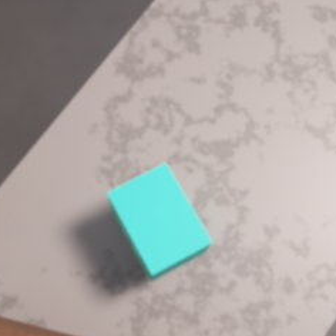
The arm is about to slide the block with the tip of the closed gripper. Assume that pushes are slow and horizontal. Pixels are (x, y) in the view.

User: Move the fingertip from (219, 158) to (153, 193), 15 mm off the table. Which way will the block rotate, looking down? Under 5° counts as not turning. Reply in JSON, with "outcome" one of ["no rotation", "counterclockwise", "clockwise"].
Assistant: {"outcome": "counterclockwise"}
